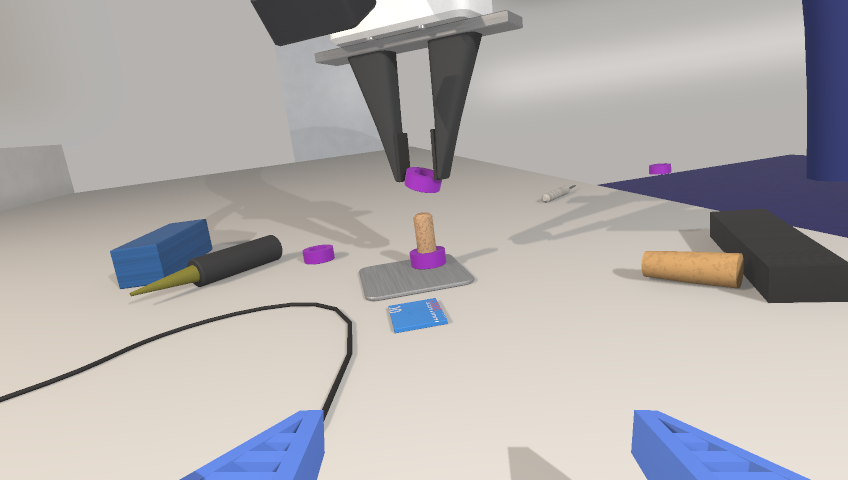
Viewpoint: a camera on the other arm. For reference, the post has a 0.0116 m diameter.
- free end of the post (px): [422, 213]
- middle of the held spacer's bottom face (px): [422, 186]
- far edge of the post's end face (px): [422, 212]
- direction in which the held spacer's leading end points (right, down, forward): [-0.18, 0.90, 0.39]
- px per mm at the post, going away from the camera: 0.3
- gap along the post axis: 15.7 mm
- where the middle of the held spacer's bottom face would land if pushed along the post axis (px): [425, 212]
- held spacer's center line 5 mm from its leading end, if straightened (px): [421, 178]
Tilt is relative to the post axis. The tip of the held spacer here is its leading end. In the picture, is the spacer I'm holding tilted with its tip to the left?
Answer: Yes
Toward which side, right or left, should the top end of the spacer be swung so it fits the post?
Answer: left
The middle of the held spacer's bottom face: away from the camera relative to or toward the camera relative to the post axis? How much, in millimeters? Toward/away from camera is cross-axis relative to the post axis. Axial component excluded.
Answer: Unclear from this view: probably between 3.0 mm toward and 12.0 mm away. I'd look again from closer, or from another side.
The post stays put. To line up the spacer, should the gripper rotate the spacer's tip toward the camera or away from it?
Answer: Rotate the tip 11.0° toward the camera.
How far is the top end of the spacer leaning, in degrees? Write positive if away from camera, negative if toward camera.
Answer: -11.0°
